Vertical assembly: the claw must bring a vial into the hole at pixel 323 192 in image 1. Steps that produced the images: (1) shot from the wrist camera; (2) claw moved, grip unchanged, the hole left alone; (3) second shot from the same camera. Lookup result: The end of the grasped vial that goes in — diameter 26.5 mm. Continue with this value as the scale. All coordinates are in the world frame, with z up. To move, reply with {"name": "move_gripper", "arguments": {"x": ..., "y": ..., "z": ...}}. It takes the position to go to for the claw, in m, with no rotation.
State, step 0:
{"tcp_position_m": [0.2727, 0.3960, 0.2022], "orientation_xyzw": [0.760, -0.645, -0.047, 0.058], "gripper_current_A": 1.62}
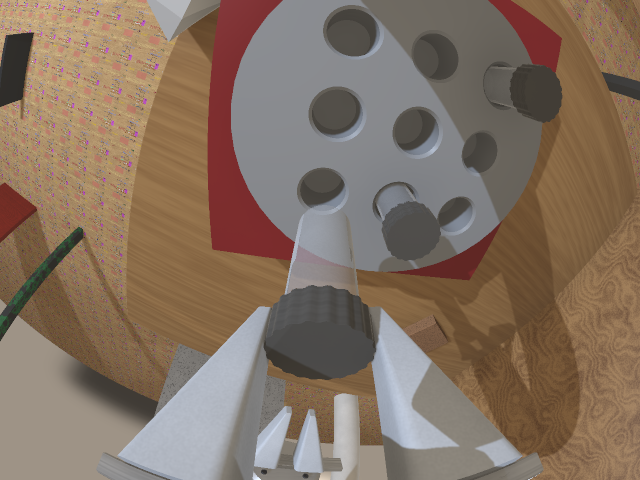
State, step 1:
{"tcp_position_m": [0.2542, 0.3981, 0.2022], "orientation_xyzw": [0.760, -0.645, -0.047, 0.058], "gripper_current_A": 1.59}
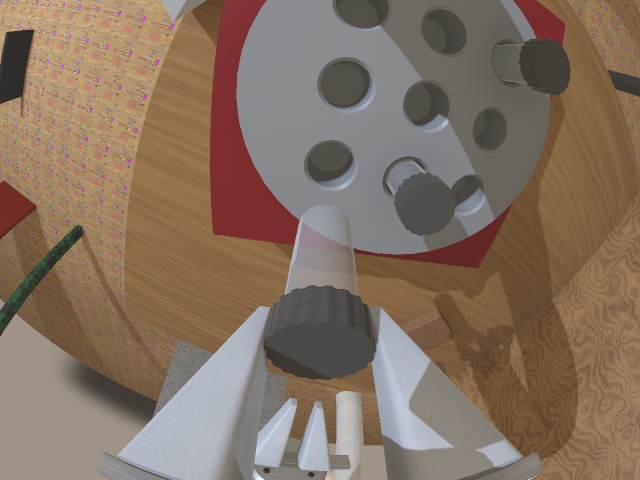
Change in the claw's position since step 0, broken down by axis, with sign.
[-0.0185, 0.0021, 0.0000]
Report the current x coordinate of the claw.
0.2542
